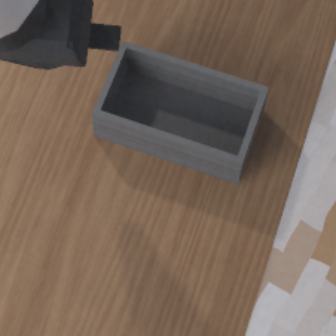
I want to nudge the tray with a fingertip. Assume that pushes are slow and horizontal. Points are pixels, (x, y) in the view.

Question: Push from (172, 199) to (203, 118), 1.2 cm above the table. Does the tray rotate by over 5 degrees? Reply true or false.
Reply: true
